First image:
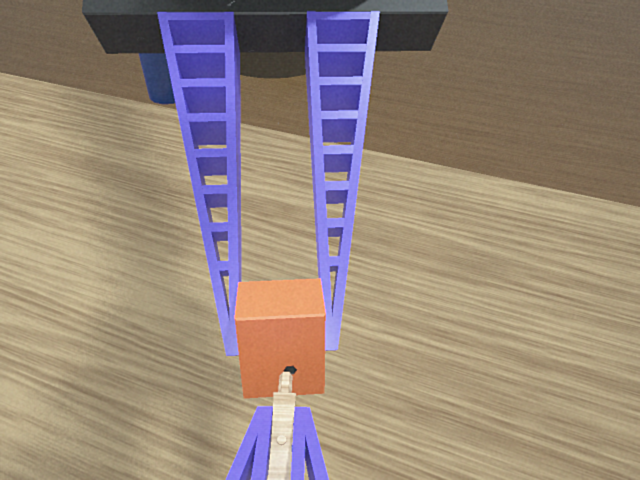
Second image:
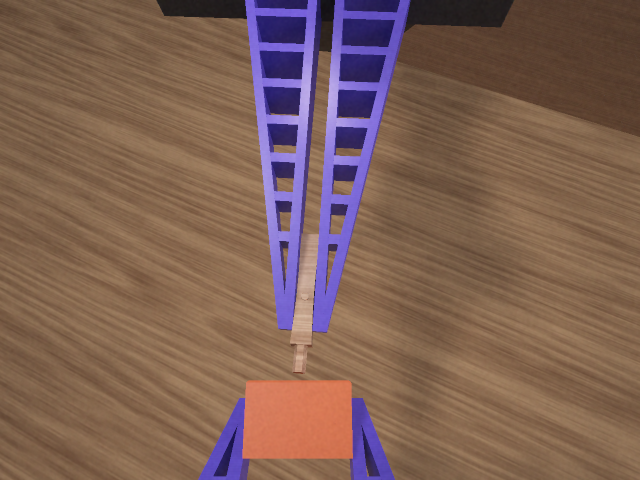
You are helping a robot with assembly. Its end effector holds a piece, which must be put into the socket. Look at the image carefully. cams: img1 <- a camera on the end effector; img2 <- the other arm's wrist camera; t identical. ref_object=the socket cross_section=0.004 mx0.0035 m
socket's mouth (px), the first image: (290, 370)
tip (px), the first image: (286, 375)
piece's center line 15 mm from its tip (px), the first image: (282, 424)
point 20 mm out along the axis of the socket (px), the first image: (292, 432)
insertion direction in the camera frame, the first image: [-0.08, -0.51, 0.85]
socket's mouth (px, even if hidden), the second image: (294, 384)
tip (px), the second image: (298, 372)
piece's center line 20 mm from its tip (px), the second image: (305, 299)
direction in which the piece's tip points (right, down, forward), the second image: [-0.08, 0.91, -0.40]
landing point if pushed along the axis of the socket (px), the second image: (298, 384)
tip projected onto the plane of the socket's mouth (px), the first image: (285, 367)
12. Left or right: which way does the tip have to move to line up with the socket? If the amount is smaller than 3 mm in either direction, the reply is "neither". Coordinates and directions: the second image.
neither
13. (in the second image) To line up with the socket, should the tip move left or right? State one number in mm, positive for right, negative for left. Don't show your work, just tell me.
-1.1
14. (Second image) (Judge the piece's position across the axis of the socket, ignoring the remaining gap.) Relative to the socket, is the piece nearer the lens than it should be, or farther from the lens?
Nearer
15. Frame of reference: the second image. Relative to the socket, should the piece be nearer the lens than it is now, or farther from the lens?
Farther
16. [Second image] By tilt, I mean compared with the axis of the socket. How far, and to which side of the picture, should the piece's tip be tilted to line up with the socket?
5° to the right
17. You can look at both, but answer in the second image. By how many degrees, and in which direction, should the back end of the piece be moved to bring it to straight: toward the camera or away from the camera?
4°, toward the camera
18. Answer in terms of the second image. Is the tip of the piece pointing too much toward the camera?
Yes
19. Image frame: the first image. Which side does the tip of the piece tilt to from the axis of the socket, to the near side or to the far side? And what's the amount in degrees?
4 degrees to the near side
